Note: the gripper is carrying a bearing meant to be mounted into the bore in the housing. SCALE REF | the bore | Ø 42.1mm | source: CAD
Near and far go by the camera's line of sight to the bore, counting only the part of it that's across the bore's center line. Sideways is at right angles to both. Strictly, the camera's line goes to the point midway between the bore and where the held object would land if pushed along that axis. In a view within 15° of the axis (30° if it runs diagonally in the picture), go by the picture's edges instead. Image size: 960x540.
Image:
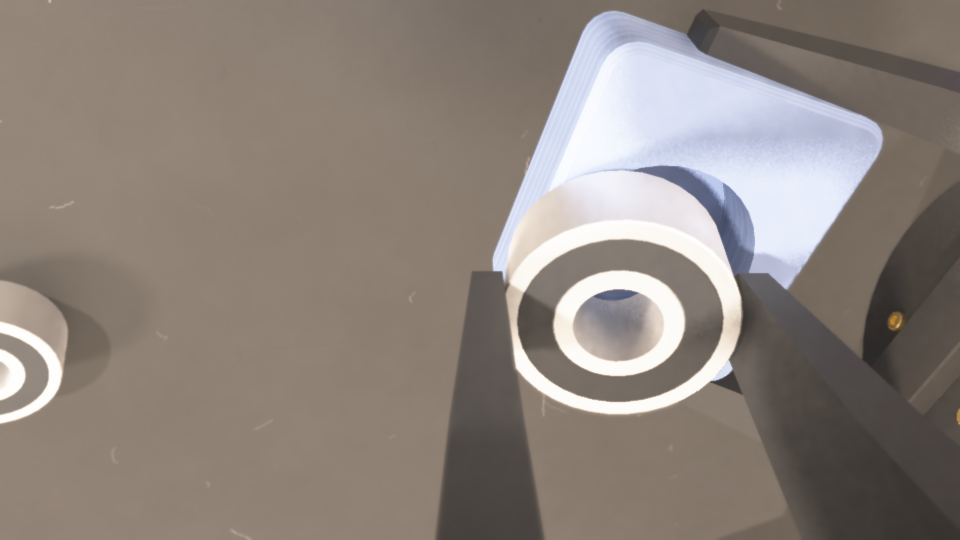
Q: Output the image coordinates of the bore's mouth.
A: [649, 261]
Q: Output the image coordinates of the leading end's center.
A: [613, 267]
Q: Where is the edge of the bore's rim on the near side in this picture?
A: [616, 175]
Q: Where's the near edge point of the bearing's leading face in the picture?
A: [577, 177]
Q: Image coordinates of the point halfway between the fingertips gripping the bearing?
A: [614, 302]
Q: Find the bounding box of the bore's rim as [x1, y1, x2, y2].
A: [544, 165, 754, 343]
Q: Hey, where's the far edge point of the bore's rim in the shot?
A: [677, 336]
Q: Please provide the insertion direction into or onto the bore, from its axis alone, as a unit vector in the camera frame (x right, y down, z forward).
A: [-0.03, -0.54, 0.84]
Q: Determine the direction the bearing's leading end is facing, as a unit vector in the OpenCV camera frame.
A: [0.11, -0.53, 0.84]
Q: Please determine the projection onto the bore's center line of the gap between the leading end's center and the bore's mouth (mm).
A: 3.1 mm
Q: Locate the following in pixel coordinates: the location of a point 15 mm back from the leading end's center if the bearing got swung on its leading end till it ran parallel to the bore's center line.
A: [629, 313]
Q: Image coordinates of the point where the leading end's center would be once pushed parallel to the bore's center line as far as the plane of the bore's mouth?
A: [610, 259]
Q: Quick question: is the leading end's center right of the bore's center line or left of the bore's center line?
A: left
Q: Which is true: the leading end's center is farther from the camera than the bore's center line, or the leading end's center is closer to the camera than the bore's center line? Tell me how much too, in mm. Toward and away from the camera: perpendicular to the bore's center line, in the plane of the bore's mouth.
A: closer, 3.9 mm
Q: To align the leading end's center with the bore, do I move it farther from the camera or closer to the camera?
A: farther
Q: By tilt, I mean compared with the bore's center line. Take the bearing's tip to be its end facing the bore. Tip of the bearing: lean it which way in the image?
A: Left
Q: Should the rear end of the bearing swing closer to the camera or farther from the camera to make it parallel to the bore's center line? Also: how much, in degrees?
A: farther, 3.7°
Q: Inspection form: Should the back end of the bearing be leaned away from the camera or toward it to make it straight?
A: The back end should be leaned 3.7° away from the camera.
